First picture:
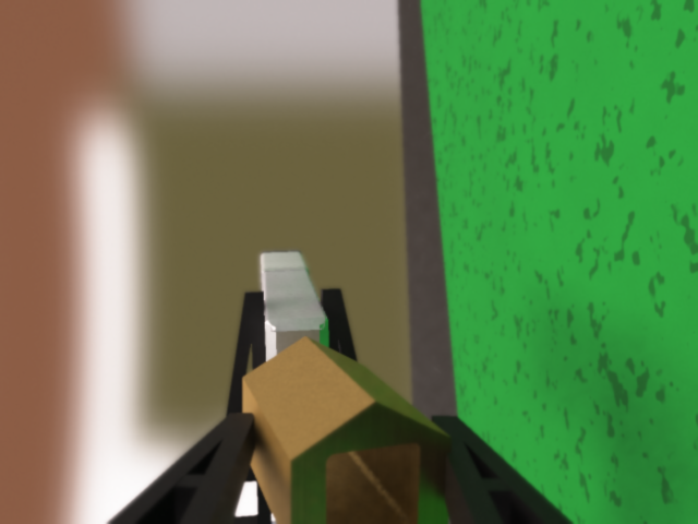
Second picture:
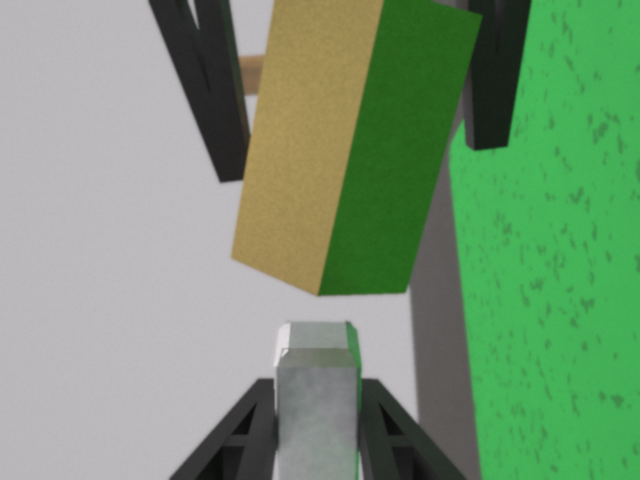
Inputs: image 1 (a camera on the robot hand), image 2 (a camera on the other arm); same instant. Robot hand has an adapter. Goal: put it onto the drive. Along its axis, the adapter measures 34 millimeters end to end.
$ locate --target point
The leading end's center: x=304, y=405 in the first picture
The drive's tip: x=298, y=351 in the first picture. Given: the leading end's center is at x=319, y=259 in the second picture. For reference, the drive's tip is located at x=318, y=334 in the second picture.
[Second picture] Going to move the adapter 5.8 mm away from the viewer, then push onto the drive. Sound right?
No. Tilt the adapter's back end 12 degrees to the left, pivoting on its leading end. Then make that move, and push it straight on.
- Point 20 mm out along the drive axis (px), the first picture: x=305, y=386
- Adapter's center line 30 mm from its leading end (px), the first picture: x=363, y=482
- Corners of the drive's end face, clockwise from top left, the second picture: x=285, y=319, x=350, y=319, x=354, y=351, x=281, y=351
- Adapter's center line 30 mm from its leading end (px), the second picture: x=370, y=29
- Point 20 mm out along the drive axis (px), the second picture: x=318, y=207
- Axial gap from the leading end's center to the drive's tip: 14.2 mm
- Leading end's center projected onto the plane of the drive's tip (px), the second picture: x=319, y=352
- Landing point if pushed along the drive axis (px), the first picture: x=299, y=379

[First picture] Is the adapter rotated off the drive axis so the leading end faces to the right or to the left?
Left
